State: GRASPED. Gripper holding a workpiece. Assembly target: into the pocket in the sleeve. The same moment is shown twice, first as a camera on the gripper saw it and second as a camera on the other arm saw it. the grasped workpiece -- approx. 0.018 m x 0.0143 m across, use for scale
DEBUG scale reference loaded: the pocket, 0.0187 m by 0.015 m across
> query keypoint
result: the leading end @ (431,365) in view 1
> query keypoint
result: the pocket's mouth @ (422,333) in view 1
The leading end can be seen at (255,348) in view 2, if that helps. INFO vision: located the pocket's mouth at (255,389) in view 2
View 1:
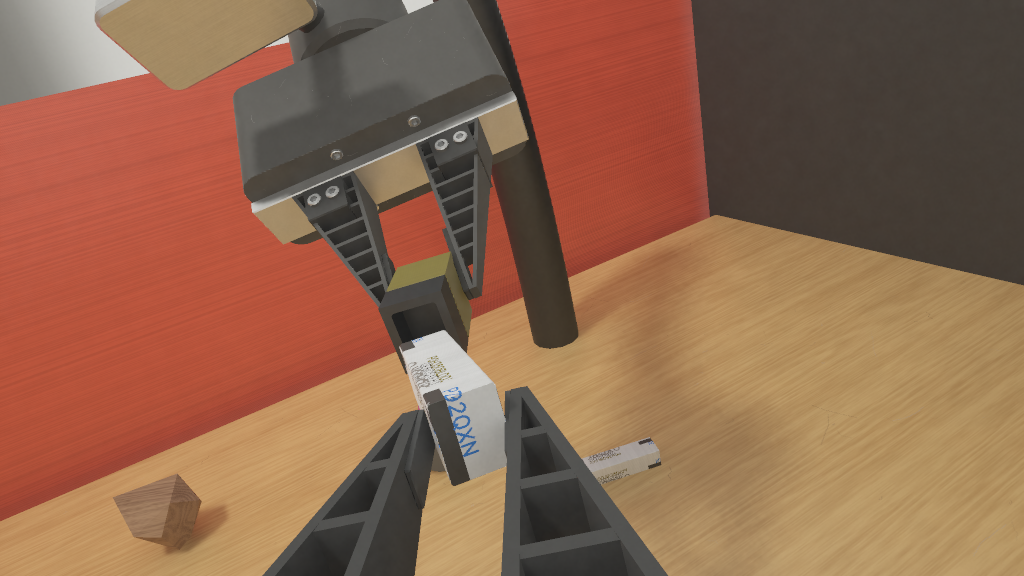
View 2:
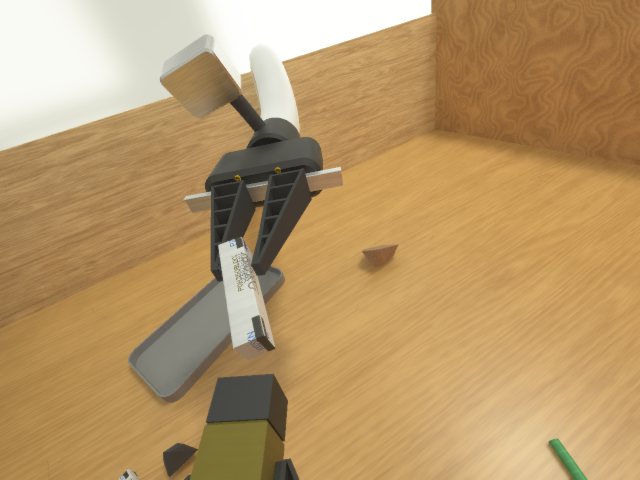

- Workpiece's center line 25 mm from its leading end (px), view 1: (444,386)
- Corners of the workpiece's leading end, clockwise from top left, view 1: (398,344), (445,329), (462,385), (416,401)
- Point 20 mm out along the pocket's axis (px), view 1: (414,363)
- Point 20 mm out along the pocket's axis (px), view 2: (263,342)
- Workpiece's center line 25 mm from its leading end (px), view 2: (246,302)
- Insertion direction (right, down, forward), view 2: [0.01, 0.64, -0.77]
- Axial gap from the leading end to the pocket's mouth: 1.9 cm
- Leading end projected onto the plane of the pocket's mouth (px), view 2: (247,393)
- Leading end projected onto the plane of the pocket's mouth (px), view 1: (437,337)

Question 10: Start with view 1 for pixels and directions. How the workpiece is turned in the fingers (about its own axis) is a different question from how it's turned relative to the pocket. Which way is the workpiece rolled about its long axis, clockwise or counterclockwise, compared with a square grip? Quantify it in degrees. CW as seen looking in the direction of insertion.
Counterclockwise, 2°

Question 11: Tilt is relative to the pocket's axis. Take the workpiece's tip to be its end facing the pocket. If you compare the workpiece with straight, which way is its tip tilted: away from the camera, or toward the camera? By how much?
Away from the camera, 19 degrees

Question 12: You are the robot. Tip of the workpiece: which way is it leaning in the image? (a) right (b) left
b

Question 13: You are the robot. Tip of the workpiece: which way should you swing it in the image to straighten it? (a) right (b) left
a

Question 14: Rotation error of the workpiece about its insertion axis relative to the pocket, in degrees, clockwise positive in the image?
+3

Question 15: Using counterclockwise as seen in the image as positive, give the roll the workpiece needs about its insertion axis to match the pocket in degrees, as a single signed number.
3

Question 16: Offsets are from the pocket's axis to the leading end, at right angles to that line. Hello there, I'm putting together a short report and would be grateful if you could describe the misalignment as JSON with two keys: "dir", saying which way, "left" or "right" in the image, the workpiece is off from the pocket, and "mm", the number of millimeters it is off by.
{"dir": "right", "mm": 5}

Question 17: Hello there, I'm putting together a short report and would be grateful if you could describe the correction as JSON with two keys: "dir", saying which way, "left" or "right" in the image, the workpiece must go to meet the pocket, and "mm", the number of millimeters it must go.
{"dir": "left", "mm": 5}

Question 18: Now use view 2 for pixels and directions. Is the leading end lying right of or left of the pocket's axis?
Left

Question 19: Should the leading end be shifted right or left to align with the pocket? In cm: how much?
Right, 0.3 cm
